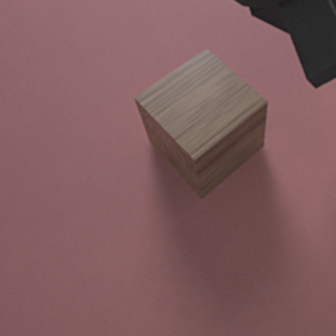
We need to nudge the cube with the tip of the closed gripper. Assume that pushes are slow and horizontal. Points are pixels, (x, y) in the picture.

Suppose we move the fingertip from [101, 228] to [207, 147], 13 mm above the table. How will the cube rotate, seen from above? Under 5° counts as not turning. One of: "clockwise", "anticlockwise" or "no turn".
anticlockwise
